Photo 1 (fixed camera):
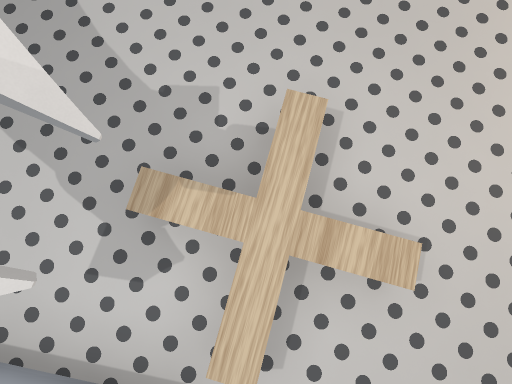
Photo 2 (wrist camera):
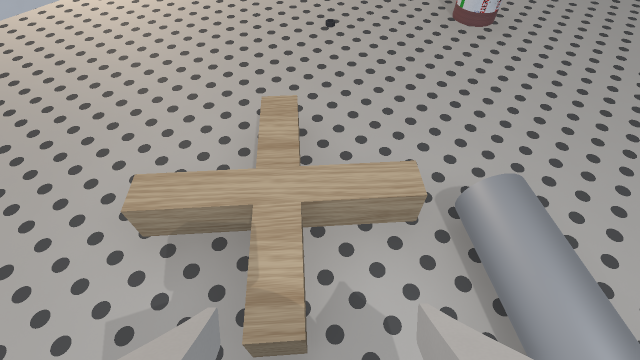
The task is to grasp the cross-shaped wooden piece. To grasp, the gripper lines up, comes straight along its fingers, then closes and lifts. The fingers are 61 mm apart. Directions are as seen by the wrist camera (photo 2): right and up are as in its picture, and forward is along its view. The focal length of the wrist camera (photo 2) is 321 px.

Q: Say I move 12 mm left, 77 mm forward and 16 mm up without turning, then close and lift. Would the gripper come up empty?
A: No

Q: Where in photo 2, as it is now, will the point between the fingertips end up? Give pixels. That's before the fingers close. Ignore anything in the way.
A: [296, 230]

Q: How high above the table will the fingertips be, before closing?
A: 19 mm
